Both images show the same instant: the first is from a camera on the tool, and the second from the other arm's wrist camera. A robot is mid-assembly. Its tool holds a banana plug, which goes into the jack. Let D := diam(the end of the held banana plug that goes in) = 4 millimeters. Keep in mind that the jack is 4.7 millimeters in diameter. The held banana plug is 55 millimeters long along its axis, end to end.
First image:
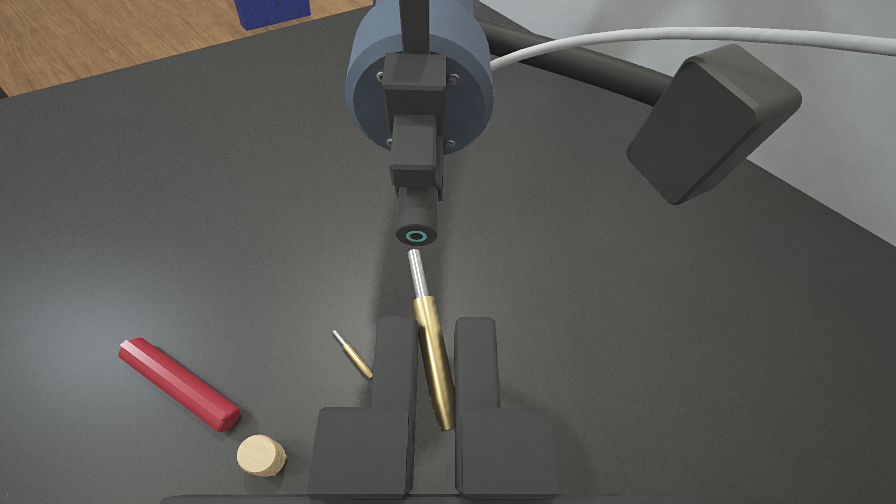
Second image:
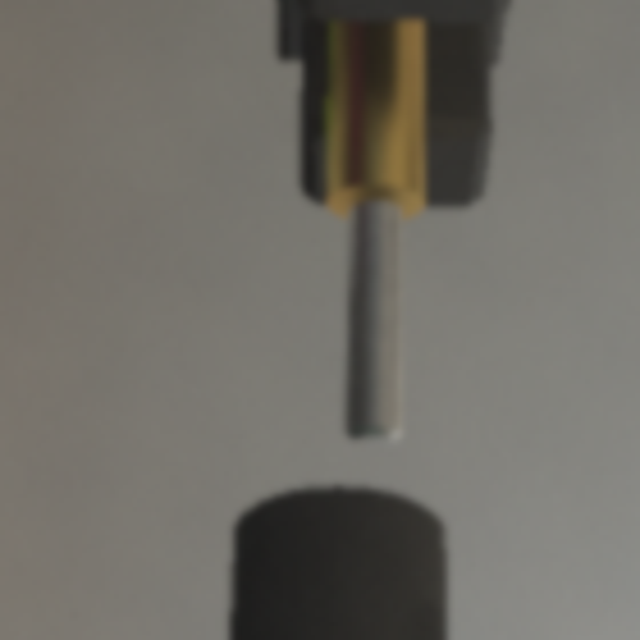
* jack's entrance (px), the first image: (416, 236)
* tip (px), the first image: (413, 251)
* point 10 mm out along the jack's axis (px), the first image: (415, 261)
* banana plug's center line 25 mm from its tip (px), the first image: (427, 322)
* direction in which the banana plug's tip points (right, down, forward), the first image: [-0.22, -0.86, 0.46]
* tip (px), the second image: (373, 442)
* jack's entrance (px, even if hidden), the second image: (340, 529)
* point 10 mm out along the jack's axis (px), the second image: (342, 401)
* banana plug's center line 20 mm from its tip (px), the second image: (375, 178)
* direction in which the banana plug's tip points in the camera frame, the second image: [-0.01, 0.97, -0.24]
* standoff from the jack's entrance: 7.1 mm
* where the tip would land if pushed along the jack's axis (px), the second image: (372, 534)
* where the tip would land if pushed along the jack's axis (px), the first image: (414, 232)
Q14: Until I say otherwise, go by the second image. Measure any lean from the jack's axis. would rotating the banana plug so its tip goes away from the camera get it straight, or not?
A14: no
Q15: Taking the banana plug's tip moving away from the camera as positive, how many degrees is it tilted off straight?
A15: 13°
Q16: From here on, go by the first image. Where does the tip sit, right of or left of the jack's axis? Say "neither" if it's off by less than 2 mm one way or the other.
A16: neither
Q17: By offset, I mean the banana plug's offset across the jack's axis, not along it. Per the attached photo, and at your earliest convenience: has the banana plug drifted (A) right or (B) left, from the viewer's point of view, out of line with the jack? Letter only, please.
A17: B
